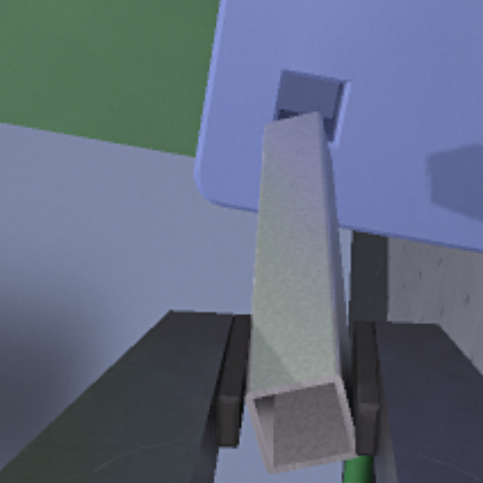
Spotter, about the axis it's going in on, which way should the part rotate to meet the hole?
Clockwise
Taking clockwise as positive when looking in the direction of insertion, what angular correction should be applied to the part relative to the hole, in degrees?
24°
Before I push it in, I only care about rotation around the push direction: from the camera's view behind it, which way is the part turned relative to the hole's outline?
Counterclockwise
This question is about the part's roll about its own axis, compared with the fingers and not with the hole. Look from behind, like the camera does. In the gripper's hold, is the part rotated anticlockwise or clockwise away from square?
It's rotated anticlockwise by 16 degrees.
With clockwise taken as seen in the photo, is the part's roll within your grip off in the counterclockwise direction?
Yes
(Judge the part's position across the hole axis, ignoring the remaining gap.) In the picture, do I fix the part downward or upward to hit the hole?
Fix it upward in the picture.
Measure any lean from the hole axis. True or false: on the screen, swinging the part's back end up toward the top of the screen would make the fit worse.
False
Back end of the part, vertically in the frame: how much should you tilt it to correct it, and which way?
3°, up
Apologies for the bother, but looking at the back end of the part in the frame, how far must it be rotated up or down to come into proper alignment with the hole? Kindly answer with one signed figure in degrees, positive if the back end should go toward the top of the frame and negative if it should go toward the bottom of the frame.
+3°
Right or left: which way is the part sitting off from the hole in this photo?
left
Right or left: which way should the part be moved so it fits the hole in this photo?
right
